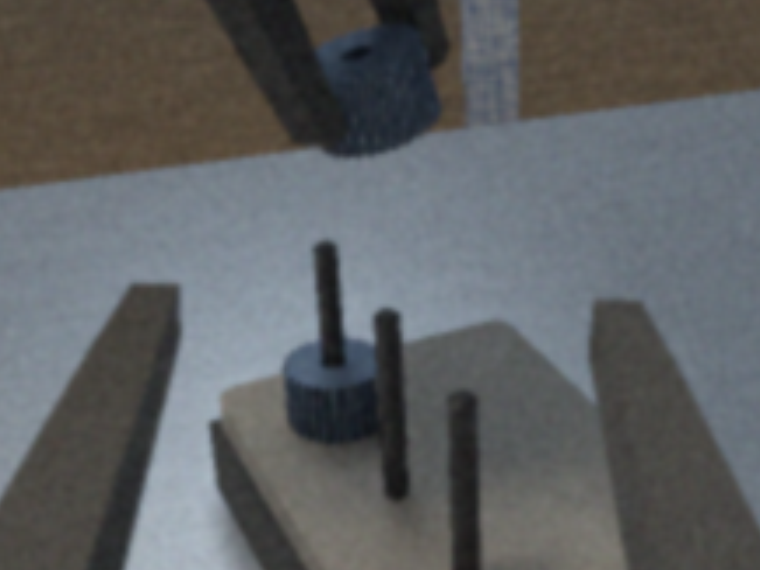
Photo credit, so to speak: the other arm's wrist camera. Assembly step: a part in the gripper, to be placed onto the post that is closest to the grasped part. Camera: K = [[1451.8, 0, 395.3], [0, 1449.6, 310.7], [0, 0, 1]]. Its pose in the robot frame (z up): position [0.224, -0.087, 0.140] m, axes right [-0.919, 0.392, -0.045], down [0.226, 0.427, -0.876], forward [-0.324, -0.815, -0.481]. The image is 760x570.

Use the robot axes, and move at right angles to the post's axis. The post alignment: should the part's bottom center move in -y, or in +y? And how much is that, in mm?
-y, 1.4 mm
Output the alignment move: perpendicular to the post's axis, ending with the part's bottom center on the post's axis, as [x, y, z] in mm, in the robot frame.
[0.3, -1.4, 0.0]
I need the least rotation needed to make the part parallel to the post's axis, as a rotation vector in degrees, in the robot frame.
[-2, -15, 0]
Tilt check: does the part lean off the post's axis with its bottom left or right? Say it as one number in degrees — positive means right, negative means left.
+15
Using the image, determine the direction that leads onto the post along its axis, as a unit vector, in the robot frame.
[0.00, 0.00, -1.00]
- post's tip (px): (386, 311)
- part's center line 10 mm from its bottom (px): (362, 72)
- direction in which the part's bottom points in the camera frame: [0.29, 0.81, 0.51]
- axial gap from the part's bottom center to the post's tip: 35.4 mm
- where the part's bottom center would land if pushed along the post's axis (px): (391, 314)
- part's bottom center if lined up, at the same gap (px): (376, 124)
